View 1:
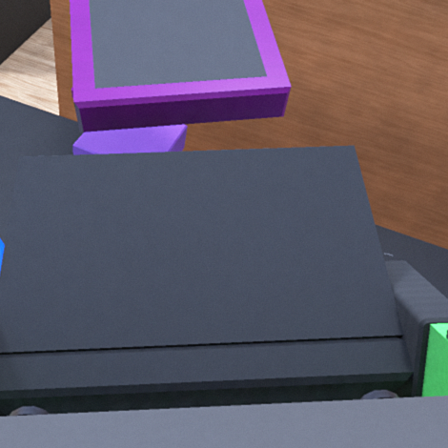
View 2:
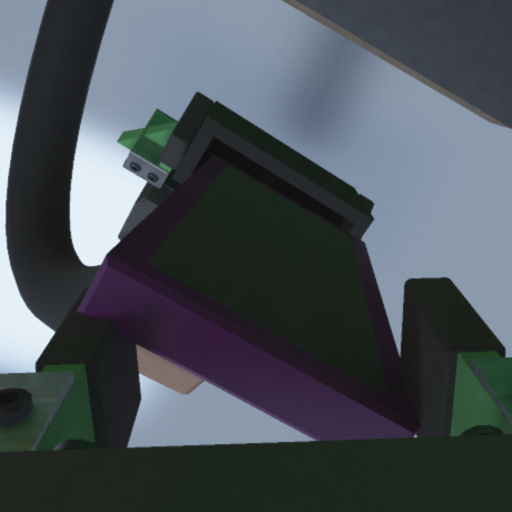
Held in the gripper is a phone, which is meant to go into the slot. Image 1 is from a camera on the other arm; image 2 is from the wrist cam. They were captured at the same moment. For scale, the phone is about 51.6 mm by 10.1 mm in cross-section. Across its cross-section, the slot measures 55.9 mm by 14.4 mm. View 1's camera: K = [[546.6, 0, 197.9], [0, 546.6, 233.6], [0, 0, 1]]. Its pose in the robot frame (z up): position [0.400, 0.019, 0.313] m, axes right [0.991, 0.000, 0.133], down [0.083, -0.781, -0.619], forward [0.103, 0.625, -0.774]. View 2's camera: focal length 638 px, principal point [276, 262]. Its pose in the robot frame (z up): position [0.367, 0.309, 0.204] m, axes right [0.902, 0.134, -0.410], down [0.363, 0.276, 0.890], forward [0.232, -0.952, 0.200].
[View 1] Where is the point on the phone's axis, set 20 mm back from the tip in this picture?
[174, 57]
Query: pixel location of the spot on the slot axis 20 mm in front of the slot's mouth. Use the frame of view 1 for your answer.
[185, 118]
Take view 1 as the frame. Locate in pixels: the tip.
[185, 112]
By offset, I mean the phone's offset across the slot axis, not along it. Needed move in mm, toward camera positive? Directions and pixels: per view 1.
2.6 mm
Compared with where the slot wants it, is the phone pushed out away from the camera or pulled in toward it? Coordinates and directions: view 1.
Pushed out
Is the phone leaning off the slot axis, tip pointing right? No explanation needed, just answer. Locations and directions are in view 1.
yes
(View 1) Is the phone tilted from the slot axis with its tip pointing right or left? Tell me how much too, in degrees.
6° right
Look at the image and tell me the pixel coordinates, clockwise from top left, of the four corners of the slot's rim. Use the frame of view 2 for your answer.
[213, 136], [355, 223], [331, 257], [191, 173]
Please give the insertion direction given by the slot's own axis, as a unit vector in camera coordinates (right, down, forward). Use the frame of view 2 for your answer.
[-0.03, -0.34, 0.94]
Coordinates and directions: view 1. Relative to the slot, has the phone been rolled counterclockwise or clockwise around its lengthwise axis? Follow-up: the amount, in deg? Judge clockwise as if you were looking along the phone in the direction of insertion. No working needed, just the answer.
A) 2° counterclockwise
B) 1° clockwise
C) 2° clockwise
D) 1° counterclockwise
A
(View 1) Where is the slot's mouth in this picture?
[188, 186]
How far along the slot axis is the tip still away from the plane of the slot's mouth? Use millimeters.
24.4 mm
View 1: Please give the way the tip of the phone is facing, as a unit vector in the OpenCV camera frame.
[0.15, 0.84, -0.53]
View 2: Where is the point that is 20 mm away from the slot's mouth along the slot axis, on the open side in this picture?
[277, 215]
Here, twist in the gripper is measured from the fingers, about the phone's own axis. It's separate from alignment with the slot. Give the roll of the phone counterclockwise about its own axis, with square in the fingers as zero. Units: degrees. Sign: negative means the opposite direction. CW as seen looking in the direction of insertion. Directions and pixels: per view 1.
-31
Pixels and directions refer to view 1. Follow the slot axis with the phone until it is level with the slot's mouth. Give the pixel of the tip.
[188, 194]
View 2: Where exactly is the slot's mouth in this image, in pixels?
[274, 199]
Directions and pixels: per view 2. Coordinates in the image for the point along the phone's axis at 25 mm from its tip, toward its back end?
[277, 233]
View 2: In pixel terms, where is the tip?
[282, 212]
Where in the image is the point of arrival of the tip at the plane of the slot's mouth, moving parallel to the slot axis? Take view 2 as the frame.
[278, 192]
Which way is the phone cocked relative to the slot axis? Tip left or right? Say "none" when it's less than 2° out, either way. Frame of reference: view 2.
right
